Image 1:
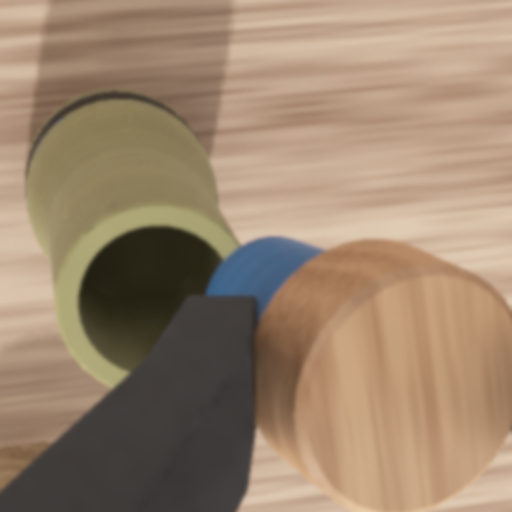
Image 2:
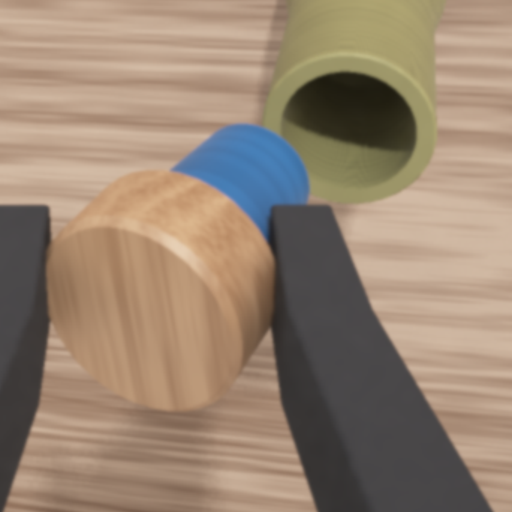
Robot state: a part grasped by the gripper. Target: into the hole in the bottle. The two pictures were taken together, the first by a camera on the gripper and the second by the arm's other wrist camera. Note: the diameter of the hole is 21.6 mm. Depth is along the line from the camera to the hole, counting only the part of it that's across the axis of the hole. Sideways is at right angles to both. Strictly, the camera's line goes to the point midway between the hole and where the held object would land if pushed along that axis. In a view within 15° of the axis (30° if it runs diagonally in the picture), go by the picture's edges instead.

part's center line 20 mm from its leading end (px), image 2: [196, 245]
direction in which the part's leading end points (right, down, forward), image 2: [0.46, -0.38, 0.80]

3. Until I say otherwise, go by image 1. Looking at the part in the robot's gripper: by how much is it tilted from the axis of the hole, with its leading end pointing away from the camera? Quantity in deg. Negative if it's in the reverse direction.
-6

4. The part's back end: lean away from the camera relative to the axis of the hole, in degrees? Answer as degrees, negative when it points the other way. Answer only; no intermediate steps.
+6
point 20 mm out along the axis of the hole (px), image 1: [172, 347]
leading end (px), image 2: [253, 176]
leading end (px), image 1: [268, 303]
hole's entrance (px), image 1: [157, 302]
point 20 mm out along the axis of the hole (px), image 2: [339, 200]
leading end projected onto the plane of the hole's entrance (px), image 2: [263, 137]
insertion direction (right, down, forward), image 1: [-0.19, -0.32, 0.93]
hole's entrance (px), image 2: [347, 131]
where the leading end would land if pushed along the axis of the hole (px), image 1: [253, 278]

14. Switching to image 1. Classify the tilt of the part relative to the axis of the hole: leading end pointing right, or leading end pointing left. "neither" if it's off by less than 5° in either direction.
left

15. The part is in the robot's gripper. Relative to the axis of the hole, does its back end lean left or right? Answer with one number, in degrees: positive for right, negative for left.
+14
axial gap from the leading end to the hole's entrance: 12.2 mm
